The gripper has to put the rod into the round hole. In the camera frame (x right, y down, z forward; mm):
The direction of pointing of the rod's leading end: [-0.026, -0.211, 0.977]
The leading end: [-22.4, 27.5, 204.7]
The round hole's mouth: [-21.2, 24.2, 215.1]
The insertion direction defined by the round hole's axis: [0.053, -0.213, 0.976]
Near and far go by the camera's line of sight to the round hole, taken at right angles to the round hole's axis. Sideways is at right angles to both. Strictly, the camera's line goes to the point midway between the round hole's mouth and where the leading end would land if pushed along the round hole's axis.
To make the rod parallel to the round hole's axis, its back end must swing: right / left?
left
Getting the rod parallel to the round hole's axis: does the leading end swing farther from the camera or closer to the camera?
closer
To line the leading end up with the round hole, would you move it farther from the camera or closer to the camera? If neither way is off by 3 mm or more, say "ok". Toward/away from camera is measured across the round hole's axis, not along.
ok
